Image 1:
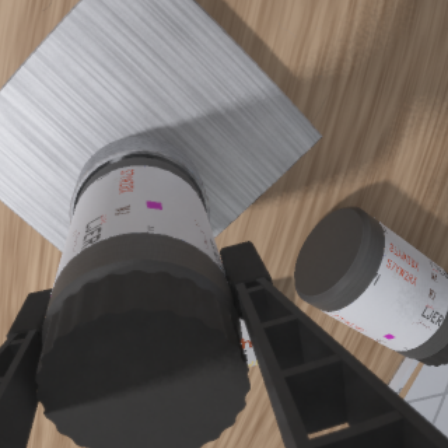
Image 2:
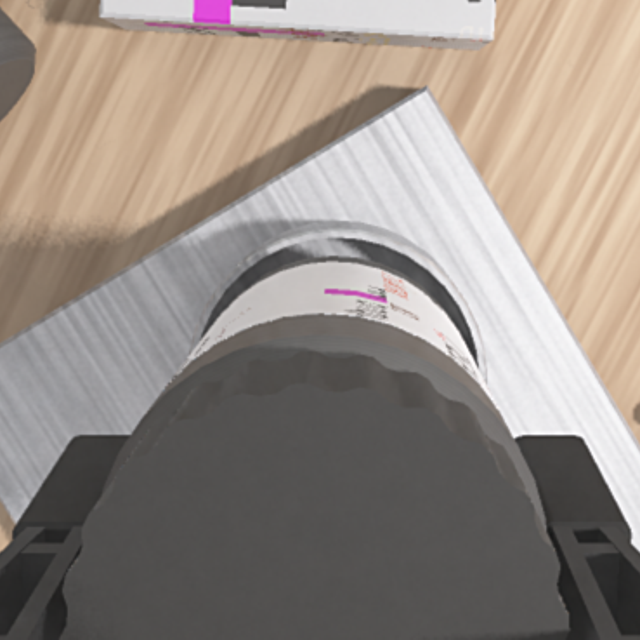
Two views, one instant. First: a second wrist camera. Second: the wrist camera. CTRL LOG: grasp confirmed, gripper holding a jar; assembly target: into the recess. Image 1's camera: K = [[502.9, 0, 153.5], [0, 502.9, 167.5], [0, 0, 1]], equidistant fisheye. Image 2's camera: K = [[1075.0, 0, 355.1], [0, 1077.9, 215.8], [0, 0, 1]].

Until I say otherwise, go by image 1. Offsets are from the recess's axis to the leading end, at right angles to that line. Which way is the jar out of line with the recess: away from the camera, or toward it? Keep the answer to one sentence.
It is out of line toward the camera.
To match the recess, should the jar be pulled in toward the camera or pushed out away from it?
Pushed out
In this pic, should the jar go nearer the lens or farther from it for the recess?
Farther
